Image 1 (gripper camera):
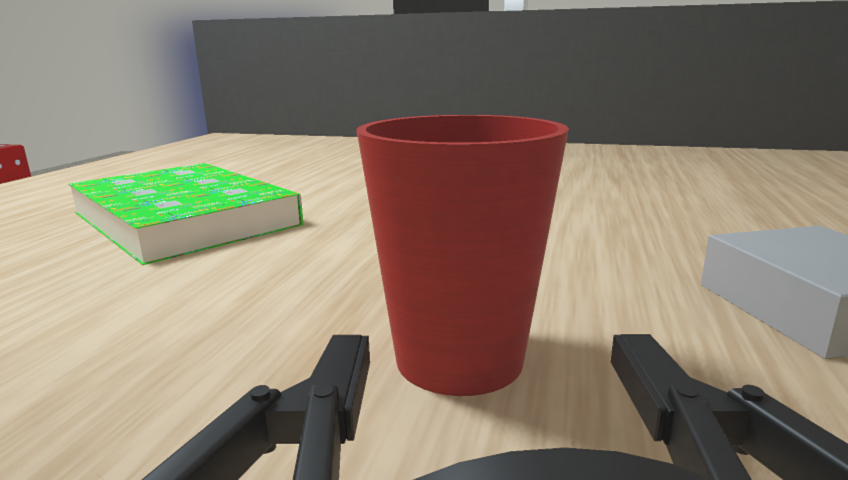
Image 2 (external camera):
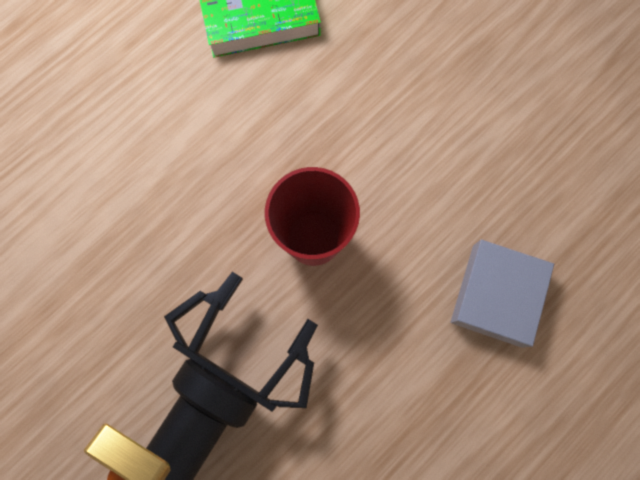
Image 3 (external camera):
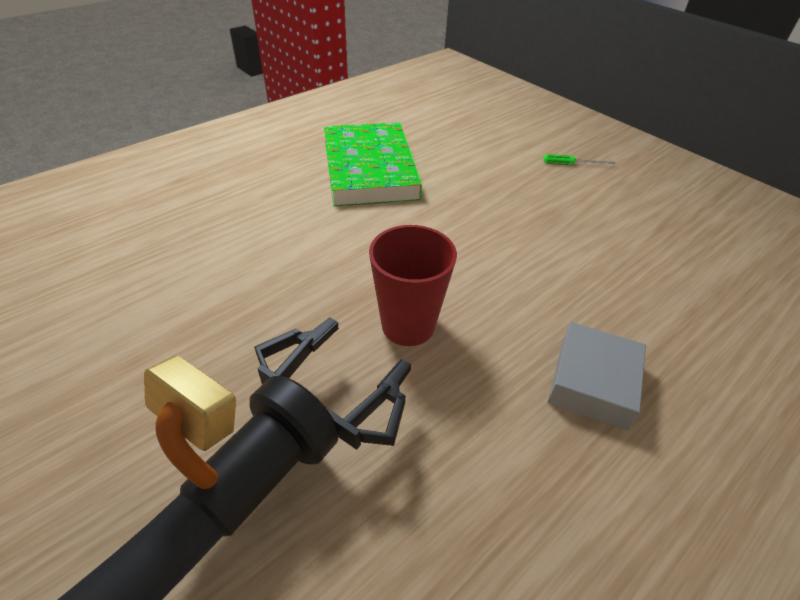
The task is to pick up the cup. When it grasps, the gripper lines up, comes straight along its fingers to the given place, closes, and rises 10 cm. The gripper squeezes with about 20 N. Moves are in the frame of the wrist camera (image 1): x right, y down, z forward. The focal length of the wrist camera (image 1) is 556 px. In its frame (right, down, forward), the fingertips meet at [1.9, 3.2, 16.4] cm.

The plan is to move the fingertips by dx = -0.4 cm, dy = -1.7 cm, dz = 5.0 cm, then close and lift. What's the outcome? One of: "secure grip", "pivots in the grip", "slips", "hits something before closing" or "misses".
slips

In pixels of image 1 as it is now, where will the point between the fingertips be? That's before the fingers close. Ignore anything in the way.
[463, 279]

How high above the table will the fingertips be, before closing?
4.9 cm

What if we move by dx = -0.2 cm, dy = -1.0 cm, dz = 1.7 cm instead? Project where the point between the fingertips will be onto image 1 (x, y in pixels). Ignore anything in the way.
[476, 306]

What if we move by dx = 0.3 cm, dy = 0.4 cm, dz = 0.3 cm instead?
[499, 358]

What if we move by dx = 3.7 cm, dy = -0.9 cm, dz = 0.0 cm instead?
[614, 319]
